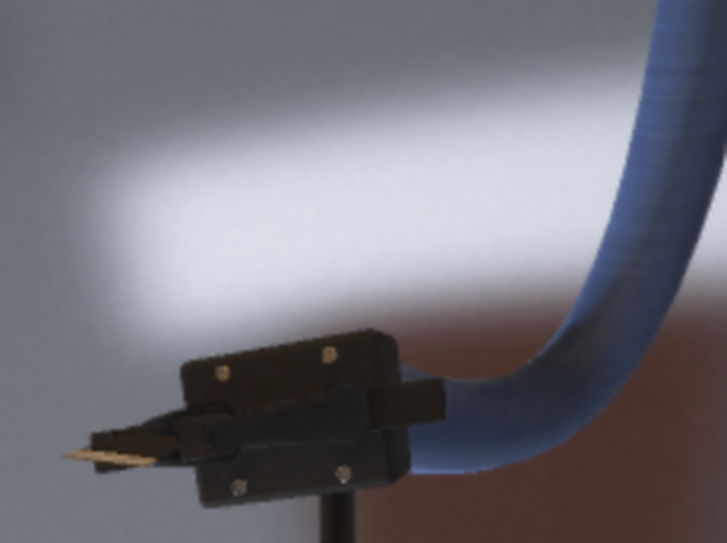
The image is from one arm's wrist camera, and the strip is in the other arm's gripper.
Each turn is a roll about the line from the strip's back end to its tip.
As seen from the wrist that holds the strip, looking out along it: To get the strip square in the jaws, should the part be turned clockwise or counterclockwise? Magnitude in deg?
clockwise, 16°
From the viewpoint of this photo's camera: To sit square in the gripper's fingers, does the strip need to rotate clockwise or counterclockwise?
counterclockwise
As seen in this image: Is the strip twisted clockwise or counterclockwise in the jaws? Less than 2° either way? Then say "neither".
clockwise
